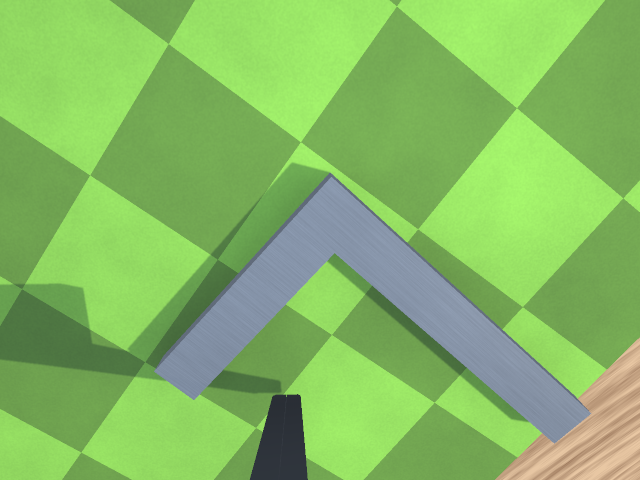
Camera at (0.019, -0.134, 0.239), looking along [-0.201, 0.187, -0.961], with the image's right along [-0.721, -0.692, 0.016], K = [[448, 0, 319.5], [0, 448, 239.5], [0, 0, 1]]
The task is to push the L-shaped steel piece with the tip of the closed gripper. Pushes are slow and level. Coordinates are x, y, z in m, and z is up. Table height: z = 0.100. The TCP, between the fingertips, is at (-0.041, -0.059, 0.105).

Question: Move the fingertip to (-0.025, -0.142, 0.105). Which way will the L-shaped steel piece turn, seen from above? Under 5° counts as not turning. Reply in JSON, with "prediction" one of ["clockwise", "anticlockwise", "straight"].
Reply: {"prediction": "clockwise"}

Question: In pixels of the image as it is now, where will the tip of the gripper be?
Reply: (434, 196)

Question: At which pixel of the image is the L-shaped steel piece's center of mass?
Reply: (374, 312)

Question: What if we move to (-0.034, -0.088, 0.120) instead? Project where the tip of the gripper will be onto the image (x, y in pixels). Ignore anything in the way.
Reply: (334, 355)
